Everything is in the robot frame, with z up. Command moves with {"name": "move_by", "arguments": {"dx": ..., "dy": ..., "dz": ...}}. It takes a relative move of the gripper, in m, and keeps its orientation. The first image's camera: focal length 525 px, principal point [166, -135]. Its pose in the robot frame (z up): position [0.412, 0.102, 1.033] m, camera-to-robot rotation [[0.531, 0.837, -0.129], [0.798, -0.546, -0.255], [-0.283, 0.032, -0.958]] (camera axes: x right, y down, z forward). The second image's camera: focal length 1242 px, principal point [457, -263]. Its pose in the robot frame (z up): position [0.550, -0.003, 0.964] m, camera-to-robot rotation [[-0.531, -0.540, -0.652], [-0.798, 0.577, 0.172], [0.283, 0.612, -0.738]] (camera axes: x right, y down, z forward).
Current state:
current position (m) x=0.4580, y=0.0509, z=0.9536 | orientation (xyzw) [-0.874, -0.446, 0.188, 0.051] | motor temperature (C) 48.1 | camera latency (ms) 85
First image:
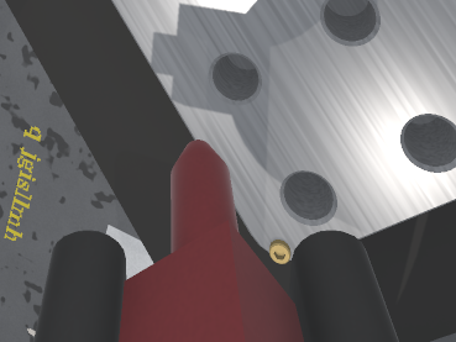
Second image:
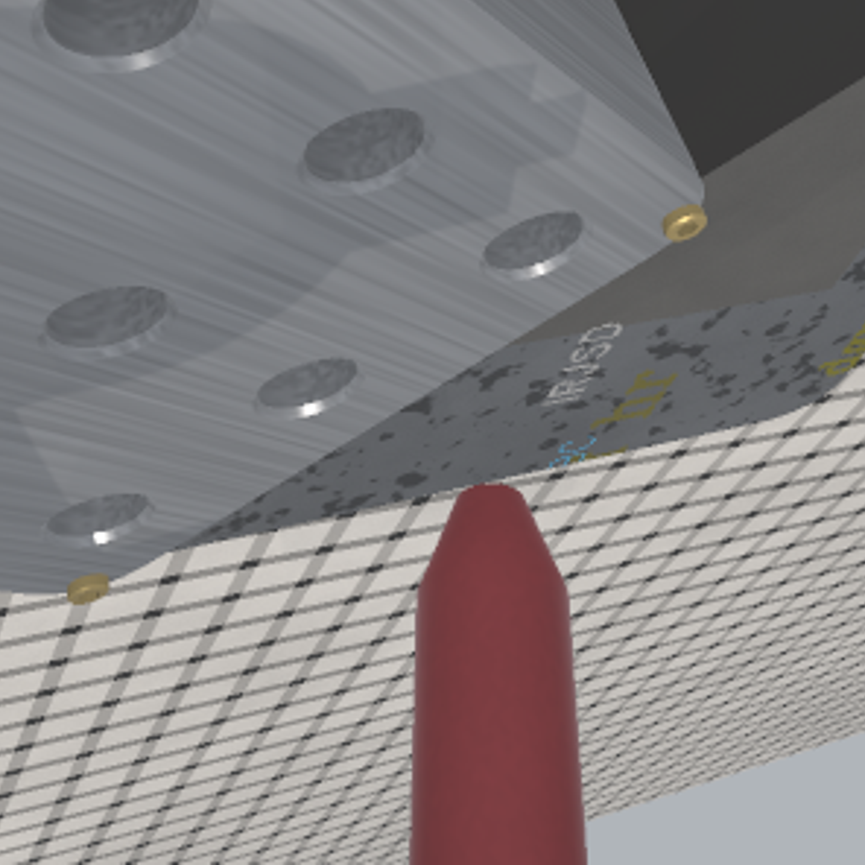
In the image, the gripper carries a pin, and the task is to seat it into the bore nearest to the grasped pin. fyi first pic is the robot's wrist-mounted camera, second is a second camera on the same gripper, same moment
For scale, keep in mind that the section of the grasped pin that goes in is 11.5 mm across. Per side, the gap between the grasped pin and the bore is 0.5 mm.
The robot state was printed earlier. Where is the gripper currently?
x=0.4580, y=0.0509, z=0.9536

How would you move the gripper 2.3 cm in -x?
{"name": "move_by", "arguments": {"dx": -0.0230, "dy": 0.0000, "dz": 0.0000}}

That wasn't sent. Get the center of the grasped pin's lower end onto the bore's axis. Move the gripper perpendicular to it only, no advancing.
{"name": "move_by", "arguments": {"dx": 0.0004, "dy": 0.0024, "dz": 0.0000}}
